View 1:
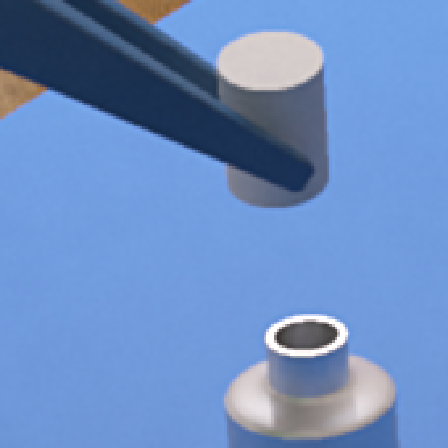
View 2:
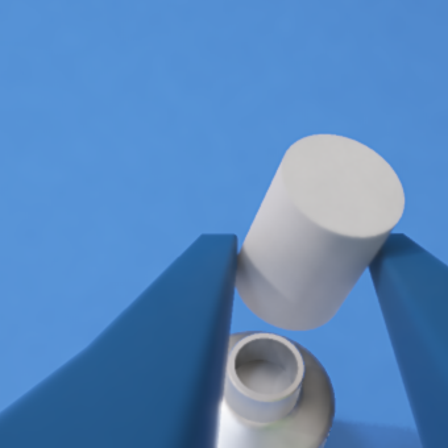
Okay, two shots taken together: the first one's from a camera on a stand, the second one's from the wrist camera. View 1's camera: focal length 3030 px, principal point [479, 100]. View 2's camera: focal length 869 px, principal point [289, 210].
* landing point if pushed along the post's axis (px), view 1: [288, 336]
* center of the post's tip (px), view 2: [266, 365]
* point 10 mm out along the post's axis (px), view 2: [272, 339]
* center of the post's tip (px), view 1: [306, 335]
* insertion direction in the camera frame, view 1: [0.03, 0.91, 0.41]
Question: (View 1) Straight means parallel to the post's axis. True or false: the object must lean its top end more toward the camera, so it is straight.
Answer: False
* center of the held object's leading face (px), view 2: [287, 281]
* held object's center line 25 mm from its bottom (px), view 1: [270, 71]
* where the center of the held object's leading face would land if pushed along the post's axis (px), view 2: [264, 380]
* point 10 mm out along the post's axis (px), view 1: [303, 290]
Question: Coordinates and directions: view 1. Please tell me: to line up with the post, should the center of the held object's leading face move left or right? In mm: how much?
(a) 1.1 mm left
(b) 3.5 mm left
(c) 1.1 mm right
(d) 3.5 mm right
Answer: d
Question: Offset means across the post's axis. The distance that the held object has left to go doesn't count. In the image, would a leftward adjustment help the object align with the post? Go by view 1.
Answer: No
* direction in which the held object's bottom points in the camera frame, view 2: [-0.31, 0.60, 0.73]
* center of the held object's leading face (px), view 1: [278, 178]
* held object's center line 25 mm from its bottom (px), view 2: [338, 193]
